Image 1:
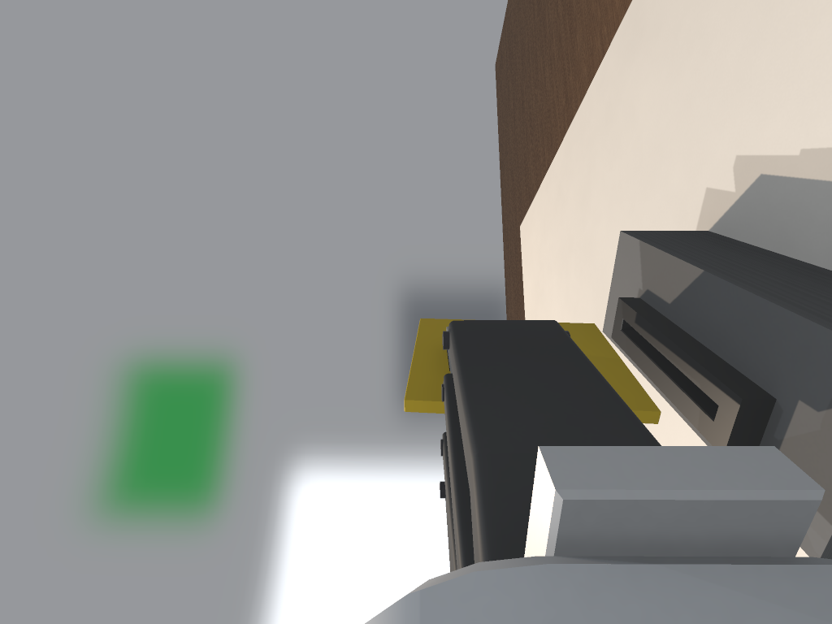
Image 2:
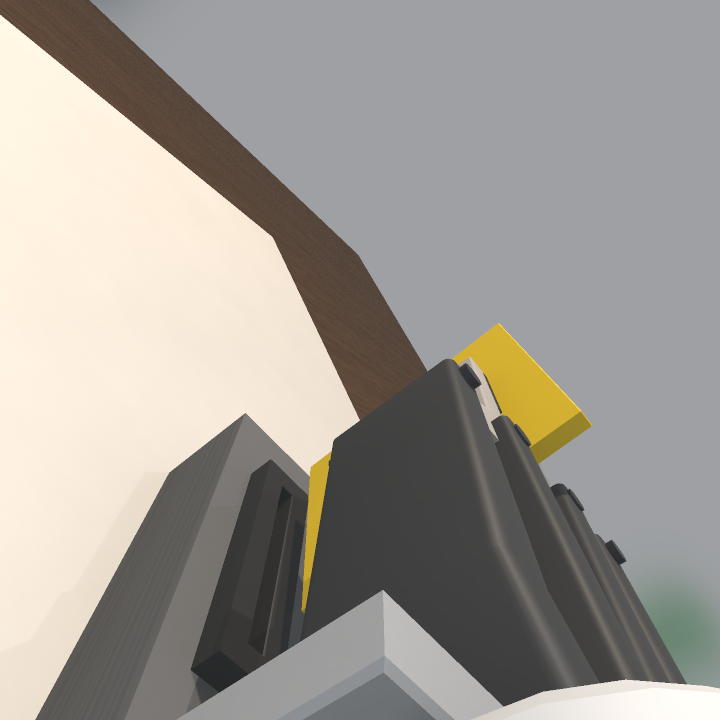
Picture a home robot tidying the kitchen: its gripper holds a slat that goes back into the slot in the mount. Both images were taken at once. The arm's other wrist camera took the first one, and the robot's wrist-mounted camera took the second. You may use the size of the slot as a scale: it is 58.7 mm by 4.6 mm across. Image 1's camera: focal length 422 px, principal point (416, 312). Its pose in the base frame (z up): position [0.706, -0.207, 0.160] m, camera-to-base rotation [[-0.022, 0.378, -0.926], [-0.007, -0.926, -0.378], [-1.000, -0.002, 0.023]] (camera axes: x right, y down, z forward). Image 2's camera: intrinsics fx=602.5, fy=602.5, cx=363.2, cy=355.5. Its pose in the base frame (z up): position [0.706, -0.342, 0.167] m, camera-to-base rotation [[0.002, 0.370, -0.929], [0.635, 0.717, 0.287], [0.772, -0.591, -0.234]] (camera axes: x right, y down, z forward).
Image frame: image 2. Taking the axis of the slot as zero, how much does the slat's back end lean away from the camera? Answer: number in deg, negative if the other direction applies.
3

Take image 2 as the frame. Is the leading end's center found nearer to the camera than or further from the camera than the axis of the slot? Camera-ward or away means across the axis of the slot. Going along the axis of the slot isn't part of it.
Nearer

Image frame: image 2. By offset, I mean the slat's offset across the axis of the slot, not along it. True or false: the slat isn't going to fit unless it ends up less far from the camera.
False
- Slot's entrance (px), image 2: (274, 555)
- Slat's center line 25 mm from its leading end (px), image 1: (543, 361)

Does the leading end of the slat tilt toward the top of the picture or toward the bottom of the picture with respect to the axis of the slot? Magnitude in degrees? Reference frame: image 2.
2° down

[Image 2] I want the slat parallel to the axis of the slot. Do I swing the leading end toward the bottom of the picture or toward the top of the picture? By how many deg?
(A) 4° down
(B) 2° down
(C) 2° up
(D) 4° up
C
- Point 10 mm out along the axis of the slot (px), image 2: (303, 535)
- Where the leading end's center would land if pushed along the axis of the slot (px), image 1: (661, 364)
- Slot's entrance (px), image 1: (659, 360)
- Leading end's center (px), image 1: (620, 364)
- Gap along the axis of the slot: 13 mm
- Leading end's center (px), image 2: (311, 531)
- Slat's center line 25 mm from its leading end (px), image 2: (389, 473)
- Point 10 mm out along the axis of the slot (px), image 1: (629, 360)
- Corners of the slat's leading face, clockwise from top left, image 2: (309, 467), (318, 476), (313, 622), (300, 611)
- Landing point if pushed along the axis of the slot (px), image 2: (272, 558)

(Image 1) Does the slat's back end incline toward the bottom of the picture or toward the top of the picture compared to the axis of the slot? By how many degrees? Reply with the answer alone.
2° up

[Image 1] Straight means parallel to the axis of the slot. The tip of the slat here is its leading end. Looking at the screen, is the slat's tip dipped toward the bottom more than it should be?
Yes
